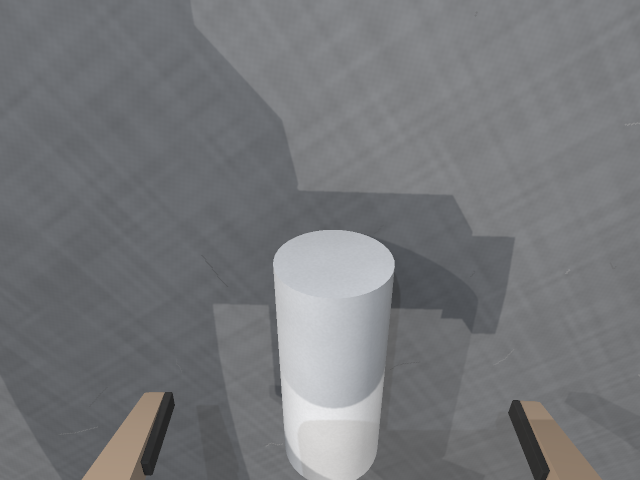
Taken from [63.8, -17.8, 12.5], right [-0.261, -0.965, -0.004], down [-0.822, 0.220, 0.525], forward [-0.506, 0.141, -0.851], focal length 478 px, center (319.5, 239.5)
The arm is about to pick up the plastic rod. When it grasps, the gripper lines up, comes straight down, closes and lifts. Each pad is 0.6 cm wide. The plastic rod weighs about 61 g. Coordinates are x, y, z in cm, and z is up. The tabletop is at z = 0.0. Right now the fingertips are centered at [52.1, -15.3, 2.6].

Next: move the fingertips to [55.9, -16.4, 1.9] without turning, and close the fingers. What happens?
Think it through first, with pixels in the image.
Open fingertips: [159, 276] and [531, 286]
Their height above the table: 1.9 cm
Way in: clear.
The fingers overlap it by 1.4 cm from their tips.
Width at the pads: 3.1 cm
Once gripped, the pads press on it about 10° from head-on.
Weight: about 61 g
Center of mass: [332, 363], 3.4 cm horizontally from the middle of where it's gripped
The pads can hold that.
Answer: It's held firmly, and lifts cleanly.

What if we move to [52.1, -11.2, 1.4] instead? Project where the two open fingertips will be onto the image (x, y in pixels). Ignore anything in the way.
[74, 388] and [376, 396]
